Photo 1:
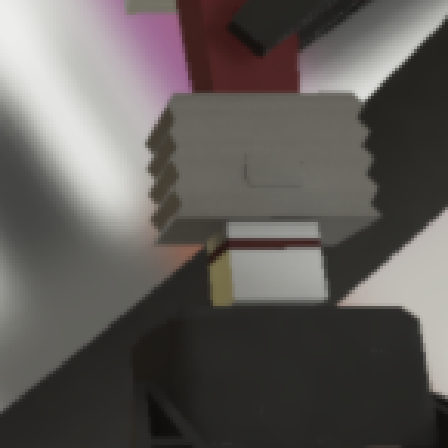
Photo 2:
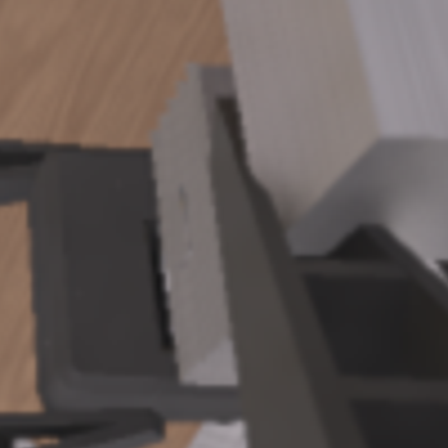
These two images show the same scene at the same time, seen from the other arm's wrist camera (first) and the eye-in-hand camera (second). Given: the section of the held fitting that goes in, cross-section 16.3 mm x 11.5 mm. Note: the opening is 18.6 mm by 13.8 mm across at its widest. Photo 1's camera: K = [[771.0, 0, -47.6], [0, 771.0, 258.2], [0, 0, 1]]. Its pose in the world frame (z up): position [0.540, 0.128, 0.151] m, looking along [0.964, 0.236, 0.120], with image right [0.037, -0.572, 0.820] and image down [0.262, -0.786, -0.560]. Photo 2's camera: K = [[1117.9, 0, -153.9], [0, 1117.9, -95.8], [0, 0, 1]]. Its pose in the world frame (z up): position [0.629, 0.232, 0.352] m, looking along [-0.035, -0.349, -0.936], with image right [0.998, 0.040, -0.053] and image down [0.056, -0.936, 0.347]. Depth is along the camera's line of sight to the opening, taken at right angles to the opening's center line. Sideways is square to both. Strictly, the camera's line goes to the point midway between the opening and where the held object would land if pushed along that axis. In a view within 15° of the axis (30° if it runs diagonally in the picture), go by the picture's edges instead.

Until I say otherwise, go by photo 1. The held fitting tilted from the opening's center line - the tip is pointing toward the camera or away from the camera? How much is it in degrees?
0°

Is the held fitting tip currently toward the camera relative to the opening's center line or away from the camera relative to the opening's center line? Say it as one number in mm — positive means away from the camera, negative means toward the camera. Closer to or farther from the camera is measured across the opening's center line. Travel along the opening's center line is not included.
-0.7

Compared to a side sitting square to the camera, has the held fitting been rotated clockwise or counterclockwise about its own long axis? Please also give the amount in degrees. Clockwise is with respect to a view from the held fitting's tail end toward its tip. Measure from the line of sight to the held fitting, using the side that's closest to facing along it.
22° counterclockwise
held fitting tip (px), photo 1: x=268, y=307
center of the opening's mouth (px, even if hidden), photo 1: x=266, y=329
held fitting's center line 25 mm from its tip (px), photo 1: x=254, y=178
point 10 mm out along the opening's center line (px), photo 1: x=260, y=276
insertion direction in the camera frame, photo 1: [0.00, 0.96, -0.26]
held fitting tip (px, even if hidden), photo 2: x=201, y=280
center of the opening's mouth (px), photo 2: x=200, y=285
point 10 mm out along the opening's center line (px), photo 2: x=218, y=265
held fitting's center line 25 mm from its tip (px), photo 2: x=251, y=225
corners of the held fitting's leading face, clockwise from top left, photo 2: x=159, y=228, x=230, y=231, x=246, y=334, x=172, y=331
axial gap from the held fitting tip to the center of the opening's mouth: 3.9 mm
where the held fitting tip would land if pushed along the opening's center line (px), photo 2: x=195, y=287
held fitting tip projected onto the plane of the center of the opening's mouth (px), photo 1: x=270, y=328

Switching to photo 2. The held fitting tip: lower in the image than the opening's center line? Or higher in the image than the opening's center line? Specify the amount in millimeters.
0.4 mm lower

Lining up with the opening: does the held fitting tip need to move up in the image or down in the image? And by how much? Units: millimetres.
0.4 mm up
